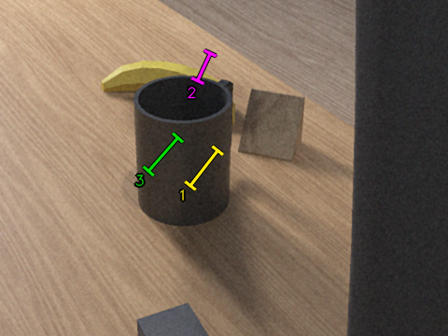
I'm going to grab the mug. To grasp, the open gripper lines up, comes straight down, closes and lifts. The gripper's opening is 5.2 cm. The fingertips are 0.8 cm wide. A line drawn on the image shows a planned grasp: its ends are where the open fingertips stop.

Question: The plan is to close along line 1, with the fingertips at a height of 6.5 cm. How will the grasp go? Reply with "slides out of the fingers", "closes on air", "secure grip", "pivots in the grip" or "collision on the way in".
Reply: collision on the way in
